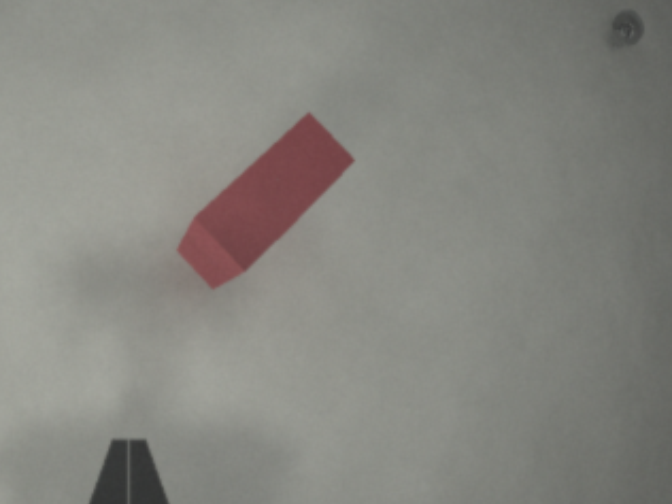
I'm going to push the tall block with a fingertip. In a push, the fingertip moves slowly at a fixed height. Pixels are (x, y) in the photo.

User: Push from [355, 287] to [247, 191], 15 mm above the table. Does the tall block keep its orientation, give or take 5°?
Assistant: No.
